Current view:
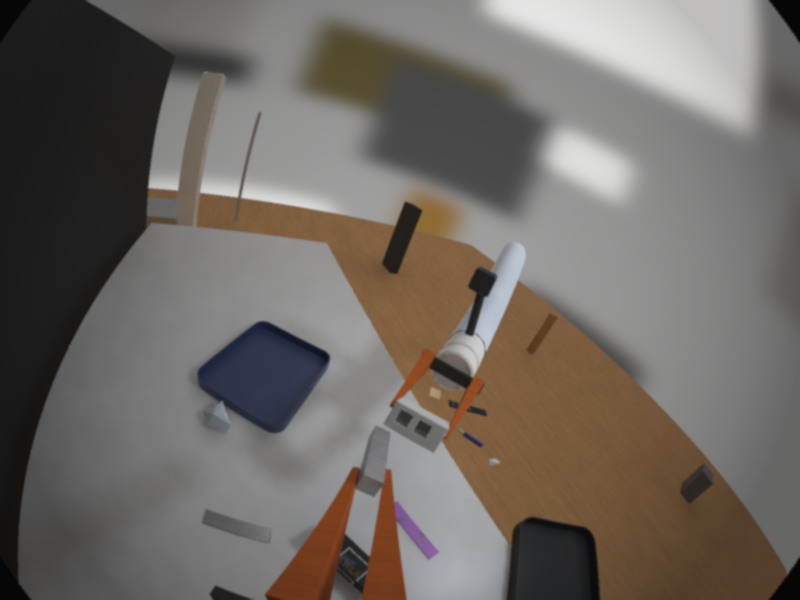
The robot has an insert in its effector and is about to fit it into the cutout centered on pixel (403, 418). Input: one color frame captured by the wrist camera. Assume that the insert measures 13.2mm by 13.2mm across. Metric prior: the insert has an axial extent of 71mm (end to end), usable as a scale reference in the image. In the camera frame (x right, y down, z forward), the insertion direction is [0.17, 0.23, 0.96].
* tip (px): [379, 434]
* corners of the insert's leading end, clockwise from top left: [375, 425], [390, 432], [383, 444], [368, 437]
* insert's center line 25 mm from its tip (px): [376, 449]
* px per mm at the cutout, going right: 1.0
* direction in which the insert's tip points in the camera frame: [0.03, -0.02, 1.00]
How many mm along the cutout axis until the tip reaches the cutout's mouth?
Hard to tell when looking along the axis: about 40 to 70 mm. A look from the side would help.
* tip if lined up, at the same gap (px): [393, 428]
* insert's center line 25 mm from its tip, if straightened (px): [371, 441]
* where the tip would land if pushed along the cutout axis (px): [391, 424]
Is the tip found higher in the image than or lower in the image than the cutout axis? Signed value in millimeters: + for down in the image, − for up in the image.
6.2
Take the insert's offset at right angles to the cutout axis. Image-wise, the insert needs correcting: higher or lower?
Higher
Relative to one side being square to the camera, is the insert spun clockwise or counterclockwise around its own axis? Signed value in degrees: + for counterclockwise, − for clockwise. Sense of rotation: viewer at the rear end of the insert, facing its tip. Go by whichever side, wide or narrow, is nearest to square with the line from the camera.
-16.8
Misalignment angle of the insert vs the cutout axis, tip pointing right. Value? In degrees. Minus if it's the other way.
-7.9
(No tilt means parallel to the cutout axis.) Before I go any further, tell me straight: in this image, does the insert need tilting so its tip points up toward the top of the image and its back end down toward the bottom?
No
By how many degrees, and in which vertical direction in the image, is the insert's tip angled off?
14.6° up
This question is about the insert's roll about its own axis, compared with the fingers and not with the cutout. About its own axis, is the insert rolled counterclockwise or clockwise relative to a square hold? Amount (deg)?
26.9° clockwise
